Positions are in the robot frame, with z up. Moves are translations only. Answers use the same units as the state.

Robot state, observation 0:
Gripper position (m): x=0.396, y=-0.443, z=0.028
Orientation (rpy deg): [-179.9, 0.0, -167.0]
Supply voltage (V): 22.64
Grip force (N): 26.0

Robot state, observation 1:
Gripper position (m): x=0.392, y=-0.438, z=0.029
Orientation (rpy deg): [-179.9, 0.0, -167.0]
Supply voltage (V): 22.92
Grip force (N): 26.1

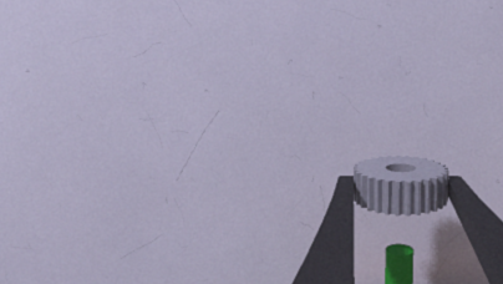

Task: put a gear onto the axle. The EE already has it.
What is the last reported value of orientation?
[-179.9, 0.0, -167.0]
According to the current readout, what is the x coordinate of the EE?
0.392 m
